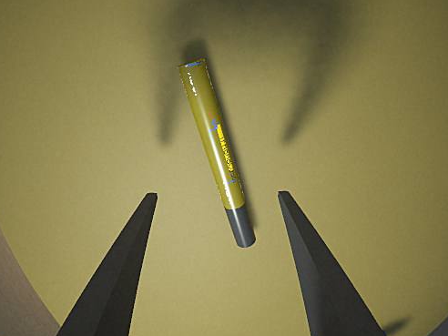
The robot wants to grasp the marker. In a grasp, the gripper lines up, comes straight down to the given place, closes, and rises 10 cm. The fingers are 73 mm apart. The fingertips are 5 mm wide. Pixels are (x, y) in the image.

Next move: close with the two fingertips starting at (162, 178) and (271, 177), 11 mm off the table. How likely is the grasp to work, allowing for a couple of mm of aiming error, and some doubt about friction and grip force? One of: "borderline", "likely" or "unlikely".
borderline
